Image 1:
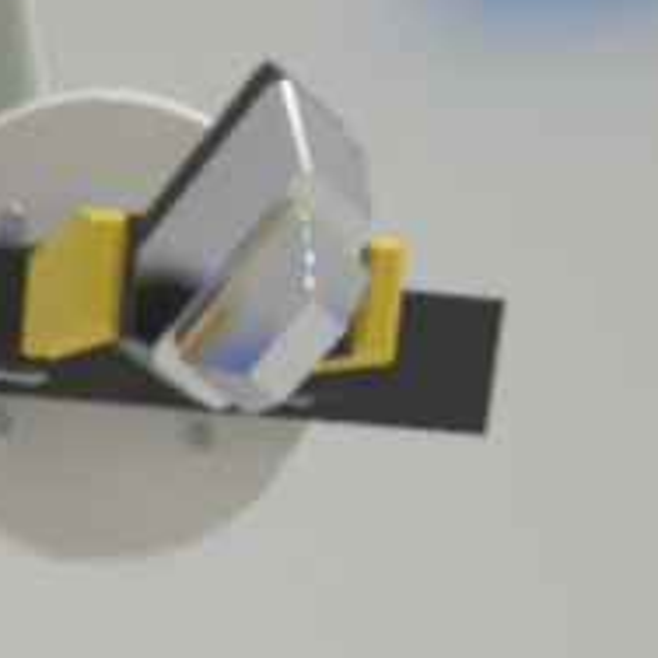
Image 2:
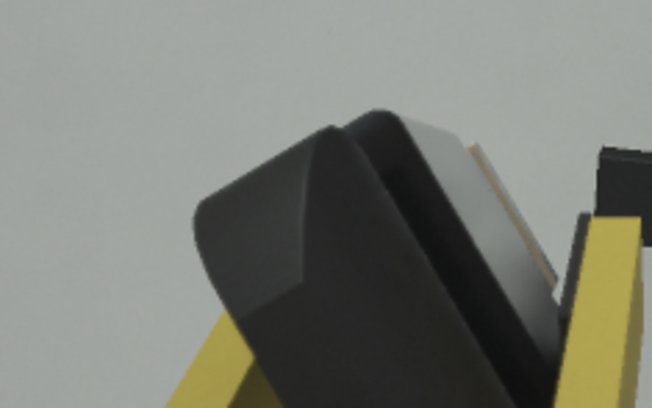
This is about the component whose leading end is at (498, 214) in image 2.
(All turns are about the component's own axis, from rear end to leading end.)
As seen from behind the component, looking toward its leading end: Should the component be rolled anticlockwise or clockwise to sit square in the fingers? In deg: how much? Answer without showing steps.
31° clockwise
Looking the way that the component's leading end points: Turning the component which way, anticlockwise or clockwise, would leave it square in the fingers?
Clockwise
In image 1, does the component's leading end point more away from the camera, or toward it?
Toward
